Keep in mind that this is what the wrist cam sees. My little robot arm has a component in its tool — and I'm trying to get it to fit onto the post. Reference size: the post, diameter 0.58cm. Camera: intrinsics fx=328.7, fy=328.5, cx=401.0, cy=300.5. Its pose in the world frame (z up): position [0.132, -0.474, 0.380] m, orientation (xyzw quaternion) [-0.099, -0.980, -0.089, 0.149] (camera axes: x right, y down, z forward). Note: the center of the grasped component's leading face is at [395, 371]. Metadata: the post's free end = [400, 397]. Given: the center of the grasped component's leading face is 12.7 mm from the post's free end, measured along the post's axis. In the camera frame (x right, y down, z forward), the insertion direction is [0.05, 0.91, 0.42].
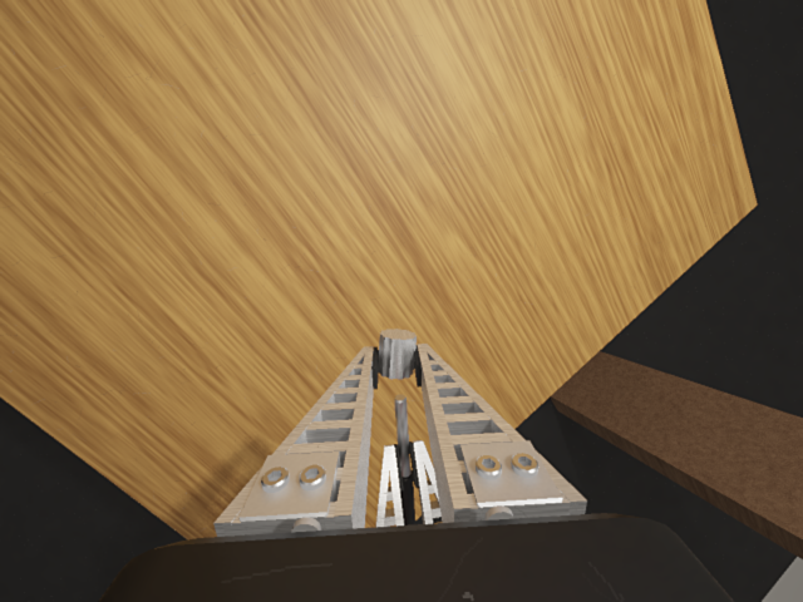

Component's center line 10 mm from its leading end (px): [396, 350]
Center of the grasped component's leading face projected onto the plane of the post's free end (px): [396, 393]
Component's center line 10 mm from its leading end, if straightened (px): [393, 353]

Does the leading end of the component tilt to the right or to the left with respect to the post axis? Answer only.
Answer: Left

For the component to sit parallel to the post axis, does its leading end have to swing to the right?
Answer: Yes

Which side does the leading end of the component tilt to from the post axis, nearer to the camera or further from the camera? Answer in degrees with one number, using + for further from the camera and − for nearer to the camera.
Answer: -13

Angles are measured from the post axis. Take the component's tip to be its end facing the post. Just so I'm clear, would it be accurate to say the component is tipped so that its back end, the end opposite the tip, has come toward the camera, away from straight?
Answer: No

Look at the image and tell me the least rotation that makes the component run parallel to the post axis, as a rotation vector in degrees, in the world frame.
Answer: [-10, 3, 11]

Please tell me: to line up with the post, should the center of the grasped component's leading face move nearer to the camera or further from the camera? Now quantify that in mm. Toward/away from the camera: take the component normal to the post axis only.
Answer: 3 mm nearer

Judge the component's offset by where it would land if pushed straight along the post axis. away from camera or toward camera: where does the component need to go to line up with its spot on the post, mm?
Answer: toward camera, 3 mm

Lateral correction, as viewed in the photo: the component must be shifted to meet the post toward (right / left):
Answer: Right

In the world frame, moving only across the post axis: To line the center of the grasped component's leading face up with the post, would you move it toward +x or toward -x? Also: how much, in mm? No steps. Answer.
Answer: 1 mm -x

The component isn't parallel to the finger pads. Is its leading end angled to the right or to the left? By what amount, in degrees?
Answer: 7 deg left

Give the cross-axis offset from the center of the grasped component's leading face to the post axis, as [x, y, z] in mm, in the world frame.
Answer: [-0.6, 0.7, 2.7]
